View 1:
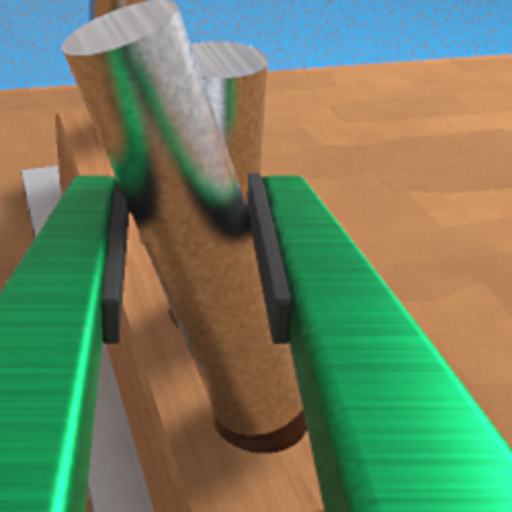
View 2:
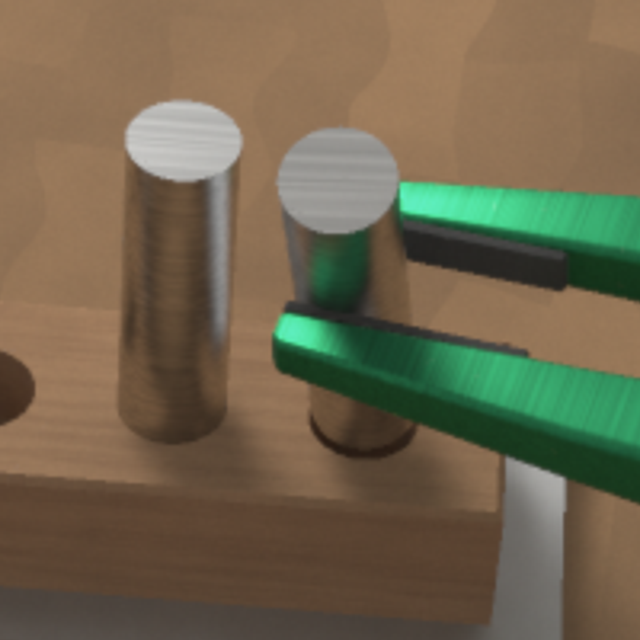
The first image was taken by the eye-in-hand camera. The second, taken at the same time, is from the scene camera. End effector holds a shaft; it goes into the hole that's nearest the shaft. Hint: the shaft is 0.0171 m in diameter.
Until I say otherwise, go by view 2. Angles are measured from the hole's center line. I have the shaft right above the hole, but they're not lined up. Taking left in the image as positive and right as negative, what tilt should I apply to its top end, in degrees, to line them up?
-5°
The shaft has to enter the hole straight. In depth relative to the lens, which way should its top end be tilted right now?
Away from the lens
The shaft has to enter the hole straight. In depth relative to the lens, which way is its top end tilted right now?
Toward the lens
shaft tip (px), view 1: (260, 396)
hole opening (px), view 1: (259, 415)
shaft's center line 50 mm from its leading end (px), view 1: (169, 159)
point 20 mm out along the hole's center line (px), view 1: (266, 328)
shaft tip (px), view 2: (364, 399)
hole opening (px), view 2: (363, 418)
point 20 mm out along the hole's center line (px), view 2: (371, 329)
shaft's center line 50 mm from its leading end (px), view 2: (346, 251)
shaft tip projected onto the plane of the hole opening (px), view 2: (363, 418)
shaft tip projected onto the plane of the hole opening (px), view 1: (259, 415)
